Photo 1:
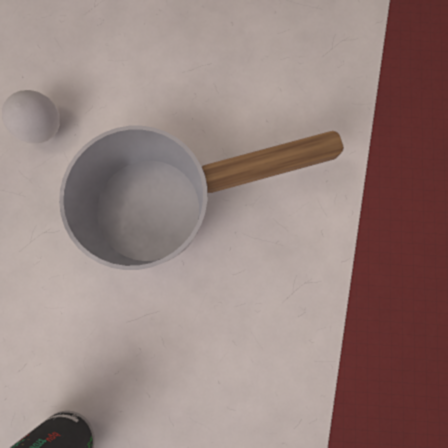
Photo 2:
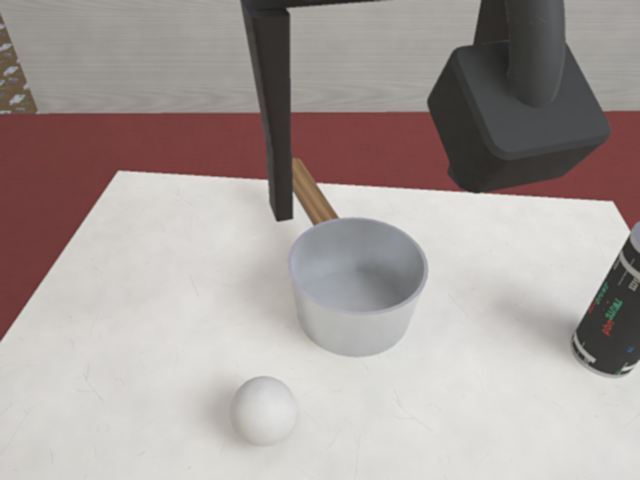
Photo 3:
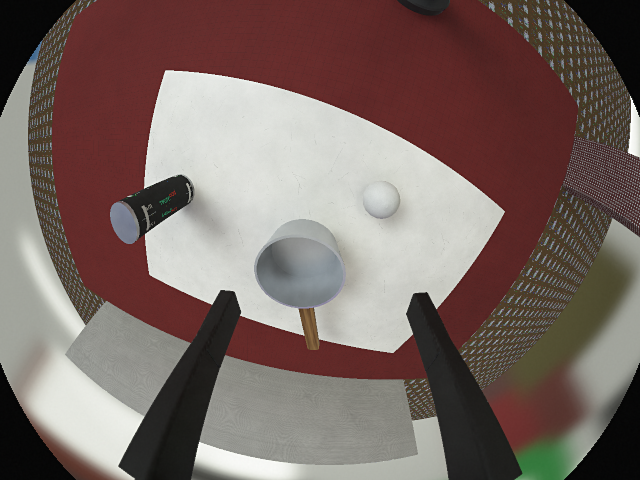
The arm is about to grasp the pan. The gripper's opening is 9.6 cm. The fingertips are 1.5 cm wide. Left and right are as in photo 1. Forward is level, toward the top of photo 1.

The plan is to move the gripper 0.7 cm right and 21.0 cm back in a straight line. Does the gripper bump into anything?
No
